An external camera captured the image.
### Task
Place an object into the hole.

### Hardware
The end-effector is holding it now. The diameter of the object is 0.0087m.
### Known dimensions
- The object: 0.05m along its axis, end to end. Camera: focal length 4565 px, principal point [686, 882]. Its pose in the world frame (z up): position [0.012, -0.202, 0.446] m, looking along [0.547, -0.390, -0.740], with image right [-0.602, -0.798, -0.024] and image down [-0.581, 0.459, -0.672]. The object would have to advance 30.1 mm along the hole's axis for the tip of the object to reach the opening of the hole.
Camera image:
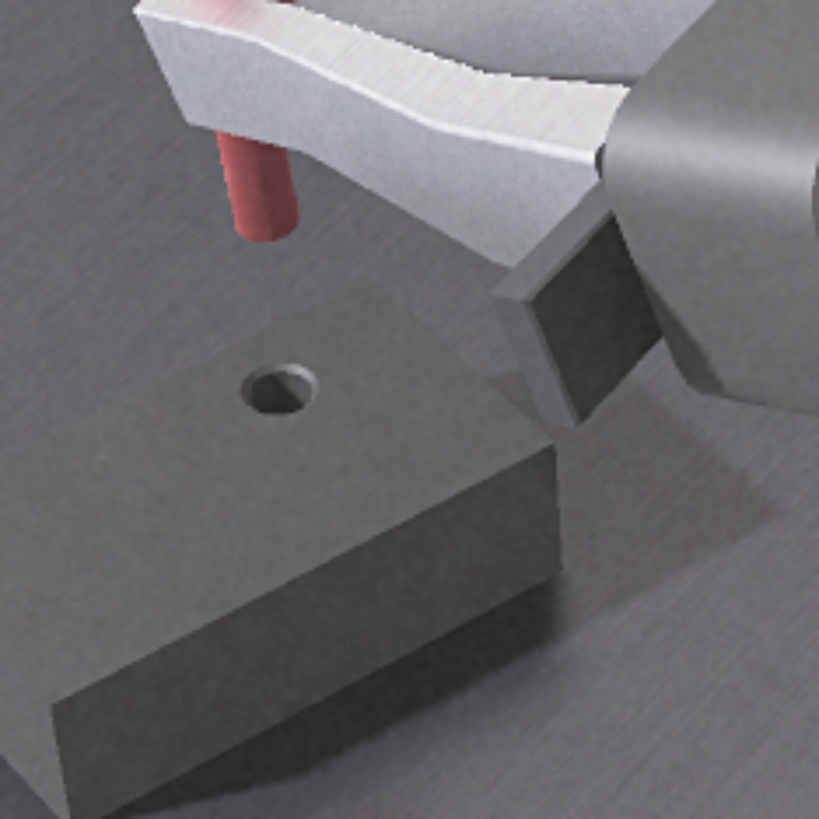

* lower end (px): [268, 219]
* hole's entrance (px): [279, 389]
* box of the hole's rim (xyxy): [246, 367, 312, 411]
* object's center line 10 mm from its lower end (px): [256, 164]
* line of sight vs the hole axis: 49 deg
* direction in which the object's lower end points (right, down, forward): [0.08, 0.62, 0.78]
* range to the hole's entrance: 64.0 cm
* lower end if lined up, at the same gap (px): [259, 220]
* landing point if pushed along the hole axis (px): [288, 388]
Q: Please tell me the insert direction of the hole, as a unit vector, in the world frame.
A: [0.00, 0.00, -1.00]
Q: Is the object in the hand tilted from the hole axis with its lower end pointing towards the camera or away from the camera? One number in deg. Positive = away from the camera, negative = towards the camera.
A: 4
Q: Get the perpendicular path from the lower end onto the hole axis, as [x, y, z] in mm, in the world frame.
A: [0.7, 1.0, 0.0]
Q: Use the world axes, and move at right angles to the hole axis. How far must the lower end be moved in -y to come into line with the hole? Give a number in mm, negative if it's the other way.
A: -1.0
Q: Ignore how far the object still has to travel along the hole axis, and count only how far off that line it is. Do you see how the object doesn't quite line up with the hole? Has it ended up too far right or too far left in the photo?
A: It's ended up too far right.
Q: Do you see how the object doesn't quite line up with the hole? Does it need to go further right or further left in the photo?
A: It needs to go further left.
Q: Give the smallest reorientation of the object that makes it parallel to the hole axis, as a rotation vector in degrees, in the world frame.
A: [5, 1, 0]
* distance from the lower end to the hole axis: 1.2 mm
